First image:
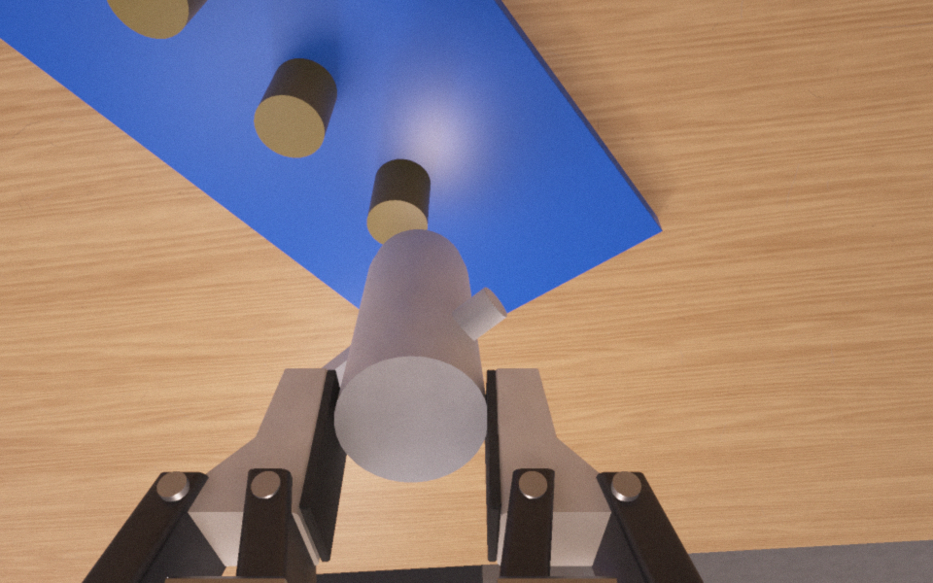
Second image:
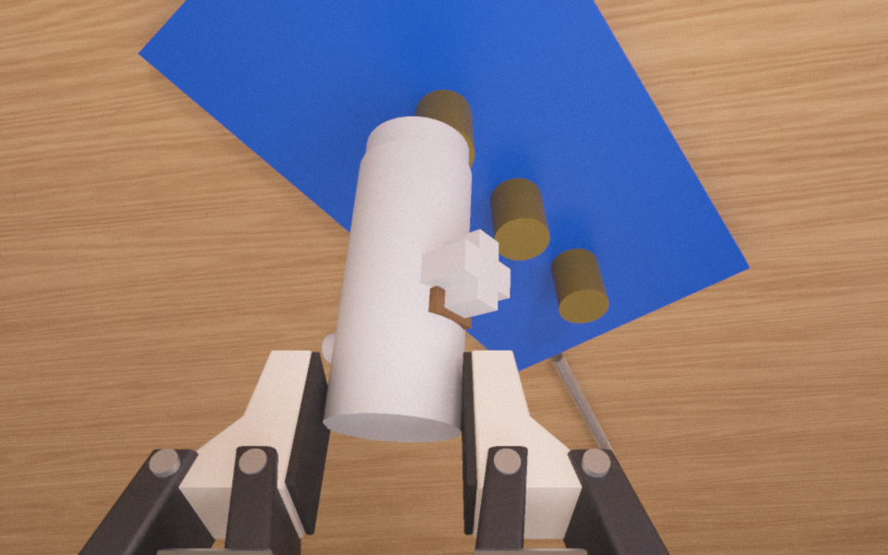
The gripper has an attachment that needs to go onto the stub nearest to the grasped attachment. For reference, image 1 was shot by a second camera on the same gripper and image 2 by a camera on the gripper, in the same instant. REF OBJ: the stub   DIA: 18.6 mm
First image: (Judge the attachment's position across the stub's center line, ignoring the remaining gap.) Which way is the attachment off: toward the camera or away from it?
Away from the camera, 7.6 mm.
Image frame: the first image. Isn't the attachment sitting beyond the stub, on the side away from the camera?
Yes
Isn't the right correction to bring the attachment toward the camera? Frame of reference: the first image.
Yes
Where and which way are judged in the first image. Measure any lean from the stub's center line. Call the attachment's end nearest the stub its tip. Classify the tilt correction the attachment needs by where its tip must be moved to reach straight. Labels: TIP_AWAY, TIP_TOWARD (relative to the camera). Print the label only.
TIP_TOWARD
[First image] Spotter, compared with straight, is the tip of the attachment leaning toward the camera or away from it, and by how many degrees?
Away from the camera, 20°
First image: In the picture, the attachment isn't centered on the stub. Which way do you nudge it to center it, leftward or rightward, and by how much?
Leftward, 8.0 mm
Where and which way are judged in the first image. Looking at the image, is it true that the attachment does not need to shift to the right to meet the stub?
Yes
